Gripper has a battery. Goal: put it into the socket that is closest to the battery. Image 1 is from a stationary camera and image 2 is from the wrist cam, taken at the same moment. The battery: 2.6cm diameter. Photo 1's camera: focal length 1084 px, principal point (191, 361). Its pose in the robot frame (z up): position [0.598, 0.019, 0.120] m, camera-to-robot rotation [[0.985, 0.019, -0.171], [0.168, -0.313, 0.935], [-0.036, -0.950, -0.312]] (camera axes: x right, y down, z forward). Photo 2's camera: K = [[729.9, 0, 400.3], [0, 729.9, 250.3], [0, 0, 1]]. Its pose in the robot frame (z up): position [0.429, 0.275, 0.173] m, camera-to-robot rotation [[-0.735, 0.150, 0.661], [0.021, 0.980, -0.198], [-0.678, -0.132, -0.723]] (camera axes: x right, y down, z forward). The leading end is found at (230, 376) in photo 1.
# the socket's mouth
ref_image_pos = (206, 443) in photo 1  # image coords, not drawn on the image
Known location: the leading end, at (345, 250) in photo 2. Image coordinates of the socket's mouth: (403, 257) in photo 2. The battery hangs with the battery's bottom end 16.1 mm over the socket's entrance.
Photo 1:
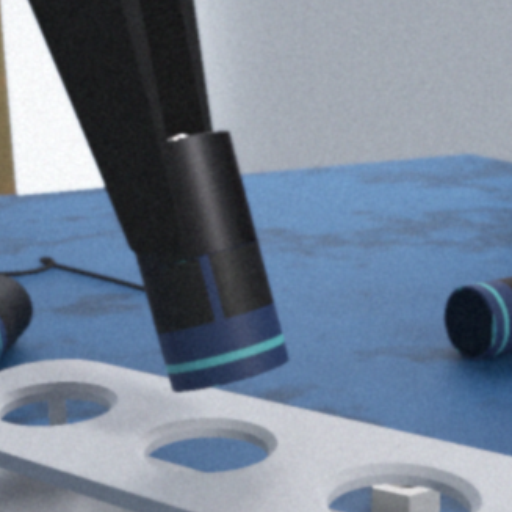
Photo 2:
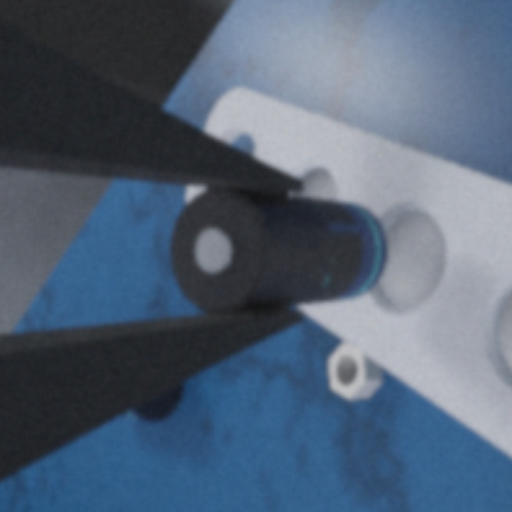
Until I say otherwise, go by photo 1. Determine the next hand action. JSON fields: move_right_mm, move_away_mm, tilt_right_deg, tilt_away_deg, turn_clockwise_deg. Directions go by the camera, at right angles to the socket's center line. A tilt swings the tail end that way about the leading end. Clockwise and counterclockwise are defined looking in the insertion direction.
{"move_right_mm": -5.8, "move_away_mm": 1.6, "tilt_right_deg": 13, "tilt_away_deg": -12, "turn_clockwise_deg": 0}
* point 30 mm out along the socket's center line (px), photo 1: (201, 312)
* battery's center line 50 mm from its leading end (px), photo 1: (169, 146)
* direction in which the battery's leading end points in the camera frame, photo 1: [0.26, 0.96, 0.10]
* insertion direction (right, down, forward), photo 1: [0.04, 0.95, 0.31]
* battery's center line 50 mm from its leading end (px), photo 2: (216, 250)
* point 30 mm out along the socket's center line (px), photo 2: (319, 242)
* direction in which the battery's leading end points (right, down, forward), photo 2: [0.45, 0.00, 0.89]
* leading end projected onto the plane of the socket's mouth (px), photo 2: (387, 258)
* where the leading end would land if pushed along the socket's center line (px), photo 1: (232, 445)
